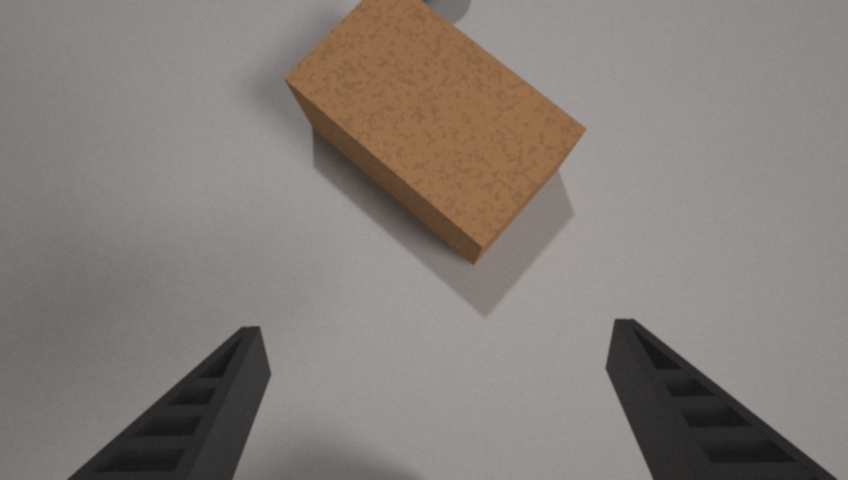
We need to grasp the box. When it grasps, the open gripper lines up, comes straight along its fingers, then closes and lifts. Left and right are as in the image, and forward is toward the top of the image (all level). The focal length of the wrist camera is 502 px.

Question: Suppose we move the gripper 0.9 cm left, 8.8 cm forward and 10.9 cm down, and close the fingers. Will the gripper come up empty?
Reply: Yes

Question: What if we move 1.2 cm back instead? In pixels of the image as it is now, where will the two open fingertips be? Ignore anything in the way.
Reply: (262, 406) and (613, 399)

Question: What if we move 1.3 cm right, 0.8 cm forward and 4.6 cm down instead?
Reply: (355, 321) and (600, 316)

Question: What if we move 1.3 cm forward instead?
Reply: (269, 293) and (605, 286)

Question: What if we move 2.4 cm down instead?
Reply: (294, 349) and (580, 343)

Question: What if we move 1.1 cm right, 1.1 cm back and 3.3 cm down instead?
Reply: (339, 385) and (612, 381)

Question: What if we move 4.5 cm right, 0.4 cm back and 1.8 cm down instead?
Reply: (459, 366) and (763, 360)

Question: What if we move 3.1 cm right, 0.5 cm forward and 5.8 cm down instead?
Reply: (413, 332) and (644, 327)

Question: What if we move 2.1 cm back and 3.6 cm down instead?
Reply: (301, 422) and (571, 418)
